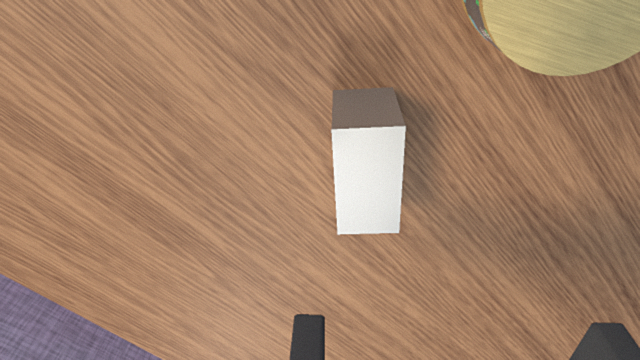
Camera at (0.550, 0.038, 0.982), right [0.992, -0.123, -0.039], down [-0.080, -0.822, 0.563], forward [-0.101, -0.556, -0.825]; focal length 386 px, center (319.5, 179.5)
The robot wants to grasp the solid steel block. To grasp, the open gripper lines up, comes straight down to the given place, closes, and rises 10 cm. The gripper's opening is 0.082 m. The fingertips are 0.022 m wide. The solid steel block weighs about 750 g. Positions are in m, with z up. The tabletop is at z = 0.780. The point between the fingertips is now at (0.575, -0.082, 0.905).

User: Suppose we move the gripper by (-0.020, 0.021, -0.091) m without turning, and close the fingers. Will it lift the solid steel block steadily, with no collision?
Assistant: Yes.
